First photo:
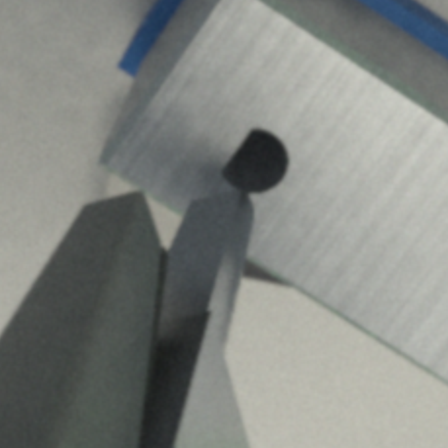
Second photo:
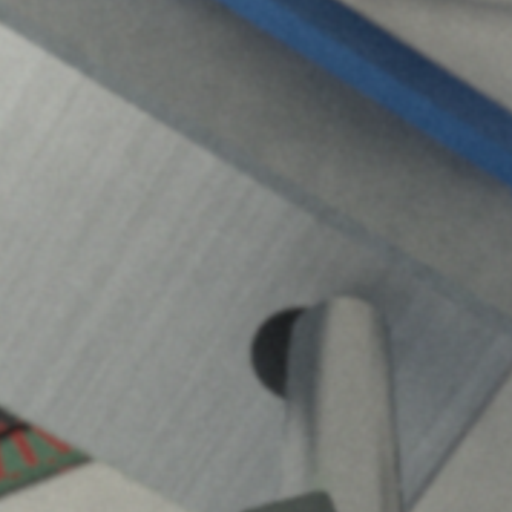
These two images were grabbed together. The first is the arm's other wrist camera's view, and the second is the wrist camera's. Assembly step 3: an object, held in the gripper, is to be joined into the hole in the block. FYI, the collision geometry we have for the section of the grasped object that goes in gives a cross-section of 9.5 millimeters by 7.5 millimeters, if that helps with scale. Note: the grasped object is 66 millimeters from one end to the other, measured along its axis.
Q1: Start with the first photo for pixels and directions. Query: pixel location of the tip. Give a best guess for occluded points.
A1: (221, 212)
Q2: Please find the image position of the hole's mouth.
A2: (254, 161)
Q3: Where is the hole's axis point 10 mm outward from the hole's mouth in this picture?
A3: (253, 191)
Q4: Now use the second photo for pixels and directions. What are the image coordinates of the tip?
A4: (341, 341)
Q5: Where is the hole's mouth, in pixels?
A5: (302, 355)
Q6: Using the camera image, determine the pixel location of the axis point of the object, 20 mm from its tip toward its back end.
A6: (340, 477)
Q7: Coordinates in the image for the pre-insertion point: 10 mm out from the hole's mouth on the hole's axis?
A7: (290, 401)
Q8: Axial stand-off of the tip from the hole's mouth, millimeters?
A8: 7 mm
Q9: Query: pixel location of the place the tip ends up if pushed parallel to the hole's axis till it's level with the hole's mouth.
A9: (346, 311)
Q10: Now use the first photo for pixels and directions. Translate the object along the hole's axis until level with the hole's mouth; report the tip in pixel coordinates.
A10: (223, 189)
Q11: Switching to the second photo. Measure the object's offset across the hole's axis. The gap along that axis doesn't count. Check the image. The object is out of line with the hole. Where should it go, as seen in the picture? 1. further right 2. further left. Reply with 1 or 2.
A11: 2
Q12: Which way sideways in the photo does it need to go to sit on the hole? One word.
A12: left
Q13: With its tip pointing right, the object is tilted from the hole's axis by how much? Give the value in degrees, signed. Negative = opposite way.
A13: -6
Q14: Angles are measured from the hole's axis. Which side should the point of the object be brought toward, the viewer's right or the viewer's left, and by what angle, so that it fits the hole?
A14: The viewer's right, 6°
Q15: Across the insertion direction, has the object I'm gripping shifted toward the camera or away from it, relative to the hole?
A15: It has shifted toward the camera.
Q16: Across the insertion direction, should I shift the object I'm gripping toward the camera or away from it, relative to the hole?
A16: I should shift it away from the camera.
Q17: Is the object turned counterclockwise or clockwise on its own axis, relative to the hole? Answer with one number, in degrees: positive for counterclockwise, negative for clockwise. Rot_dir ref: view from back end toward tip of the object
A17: -40
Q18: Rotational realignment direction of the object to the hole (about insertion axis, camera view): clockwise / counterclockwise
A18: counterclockwise
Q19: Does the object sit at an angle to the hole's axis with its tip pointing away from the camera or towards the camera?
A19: Towards
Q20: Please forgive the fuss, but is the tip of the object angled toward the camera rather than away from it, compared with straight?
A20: Yes
